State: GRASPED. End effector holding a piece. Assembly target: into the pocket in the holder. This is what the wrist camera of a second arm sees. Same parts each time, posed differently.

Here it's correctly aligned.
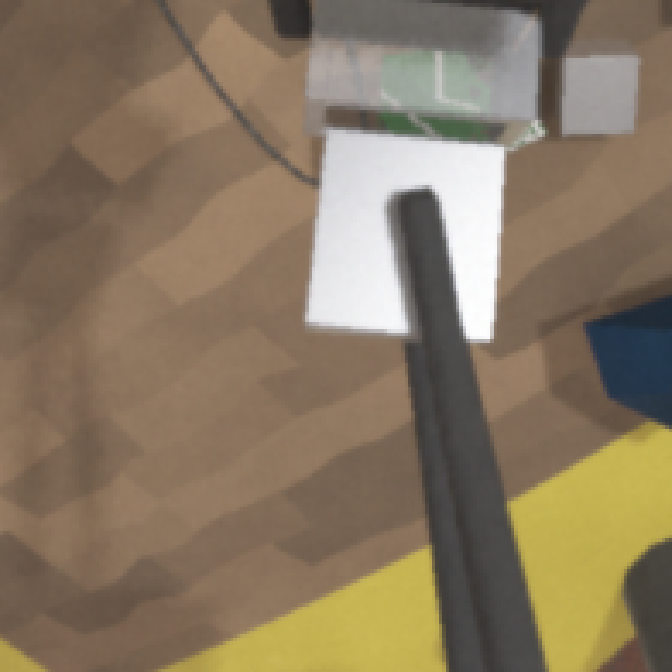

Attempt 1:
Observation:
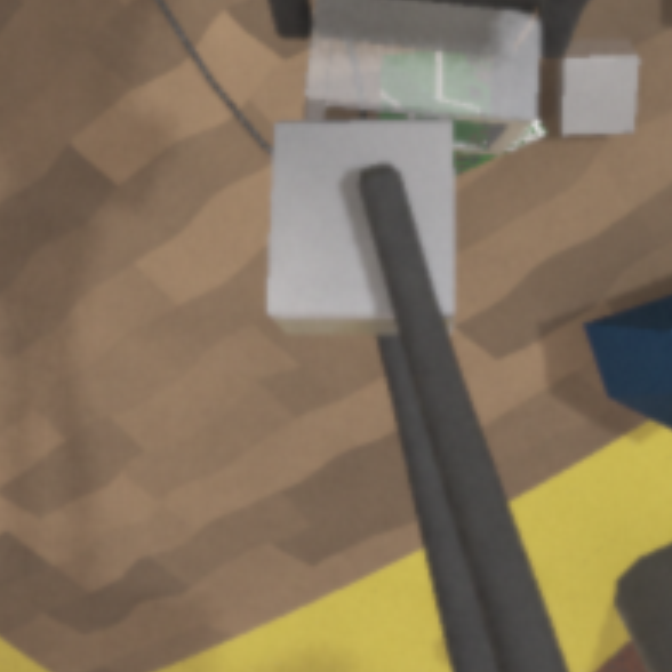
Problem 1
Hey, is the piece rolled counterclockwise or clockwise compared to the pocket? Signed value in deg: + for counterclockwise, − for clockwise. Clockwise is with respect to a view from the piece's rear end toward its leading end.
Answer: 8.3
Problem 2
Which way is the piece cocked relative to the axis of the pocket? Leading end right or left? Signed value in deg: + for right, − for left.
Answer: -4.8
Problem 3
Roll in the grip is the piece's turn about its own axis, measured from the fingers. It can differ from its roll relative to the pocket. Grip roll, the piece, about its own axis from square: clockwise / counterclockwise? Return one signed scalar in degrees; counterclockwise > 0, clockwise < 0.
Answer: 8.3

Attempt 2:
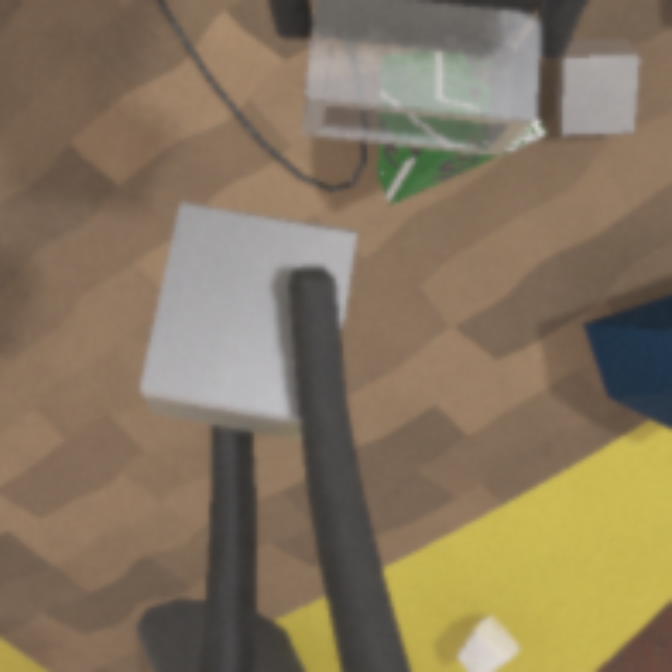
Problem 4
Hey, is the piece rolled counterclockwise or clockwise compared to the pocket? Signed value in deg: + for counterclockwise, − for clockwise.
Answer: 0.0
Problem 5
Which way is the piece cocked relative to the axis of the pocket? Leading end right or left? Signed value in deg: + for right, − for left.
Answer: 2.9
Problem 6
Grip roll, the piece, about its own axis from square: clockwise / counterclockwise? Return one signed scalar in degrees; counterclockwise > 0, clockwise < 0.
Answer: 26.2

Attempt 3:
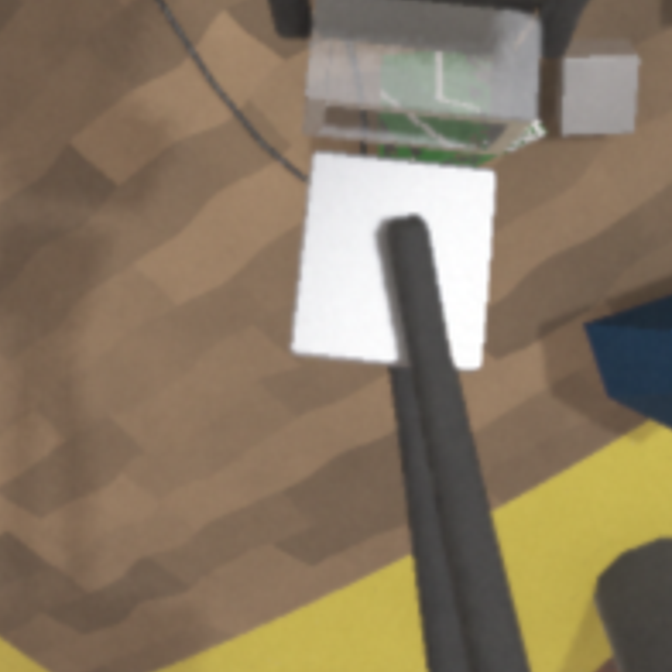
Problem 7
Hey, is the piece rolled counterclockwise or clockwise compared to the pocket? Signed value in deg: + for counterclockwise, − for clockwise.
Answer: -1.8
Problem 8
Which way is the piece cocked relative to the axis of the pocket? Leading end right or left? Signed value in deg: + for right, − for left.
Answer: 0.0
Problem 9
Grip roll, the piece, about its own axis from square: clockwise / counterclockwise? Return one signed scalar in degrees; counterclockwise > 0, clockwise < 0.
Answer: 0.0

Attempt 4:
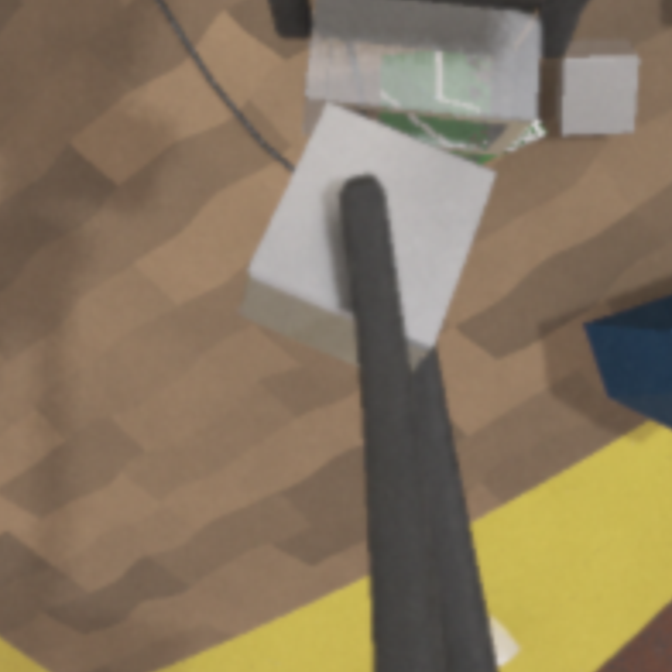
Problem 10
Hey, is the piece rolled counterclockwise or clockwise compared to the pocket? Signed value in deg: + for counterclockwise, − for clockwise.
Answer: -2.3
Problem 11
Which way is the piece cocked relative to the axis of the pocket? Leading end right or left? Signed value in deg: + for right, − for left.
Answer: 15.0
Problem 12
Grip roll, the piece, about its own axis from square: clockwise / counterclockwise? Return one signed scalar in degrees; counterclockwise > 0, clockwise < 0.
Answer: -19.6
